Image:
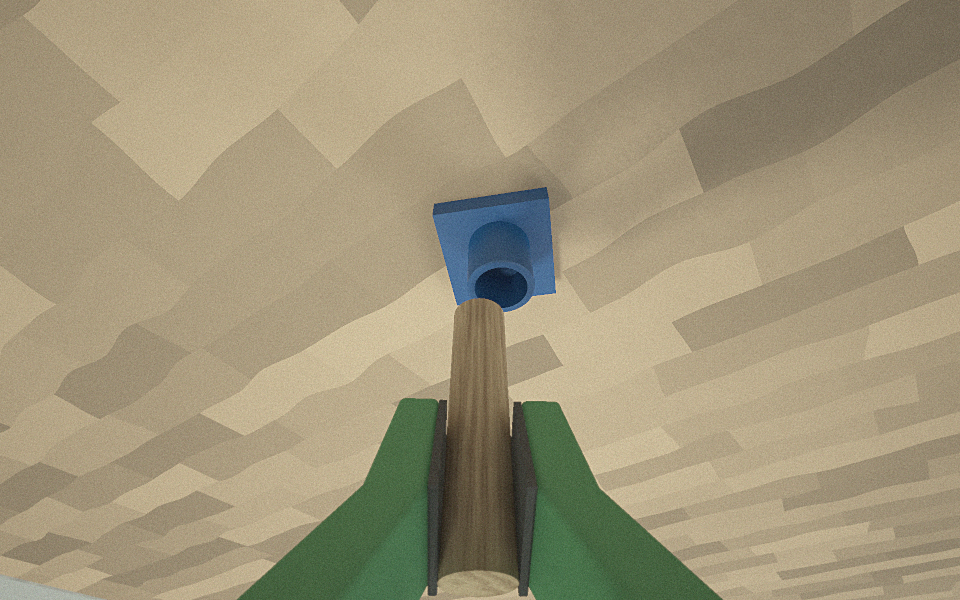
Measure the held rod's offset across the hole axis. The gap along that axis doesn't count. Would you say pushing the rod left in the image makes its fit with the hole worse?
Yes
